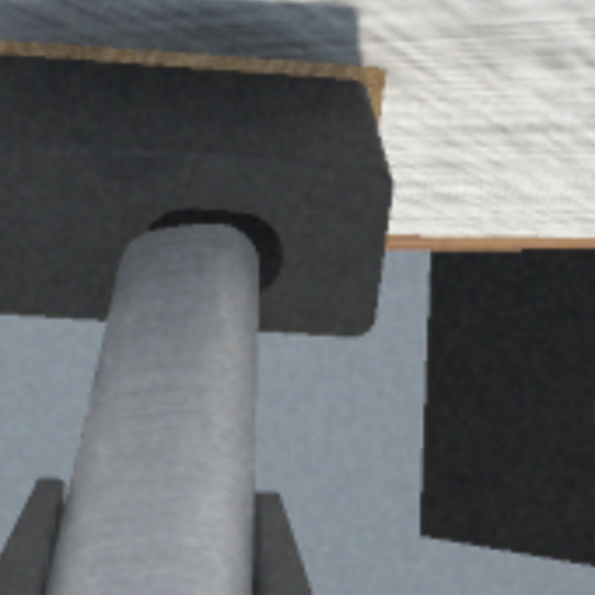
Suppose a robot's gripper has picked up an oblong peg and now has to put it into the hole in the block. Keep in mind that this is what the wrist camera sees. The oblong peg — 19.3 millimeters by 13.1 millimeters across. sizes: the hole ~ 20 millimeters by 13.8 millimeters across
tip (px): (189, 268)
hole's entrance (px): (212, 254)
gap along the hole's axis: 4.0 mm
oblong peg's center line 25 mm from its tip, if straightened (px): (184, 369)
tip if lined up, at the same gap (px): (211, 268)
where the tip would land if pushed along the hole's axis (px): (190, 255)
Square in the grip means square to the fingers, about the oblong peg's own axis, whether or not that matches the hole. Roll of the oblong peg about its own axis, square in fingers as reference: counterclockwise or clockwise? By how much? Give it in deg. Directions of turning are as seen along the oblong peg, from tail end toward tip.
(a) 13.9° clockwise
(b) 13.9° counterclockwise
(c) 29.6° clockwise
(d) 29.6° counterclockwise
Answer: b
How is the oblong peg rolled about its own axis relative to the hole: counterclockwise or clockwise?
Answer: counterclockwise
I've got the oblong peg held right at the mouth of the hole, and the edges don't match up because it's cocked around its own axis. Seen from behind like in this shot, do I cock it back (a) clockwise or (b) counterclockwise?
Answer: a
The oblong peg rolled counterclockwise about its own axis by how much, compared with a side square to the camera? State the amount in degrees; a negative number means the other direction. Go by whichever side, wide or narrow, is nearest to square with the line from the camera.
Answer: 16.3
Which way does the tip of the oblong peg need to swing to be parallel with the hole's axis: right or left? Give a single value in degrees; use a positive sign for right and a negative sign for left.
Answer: -2.0
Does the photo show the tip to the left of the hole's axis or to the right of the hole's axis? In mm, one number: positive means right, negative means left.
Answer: -3.1
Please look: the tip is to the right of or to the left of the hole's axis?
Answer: left
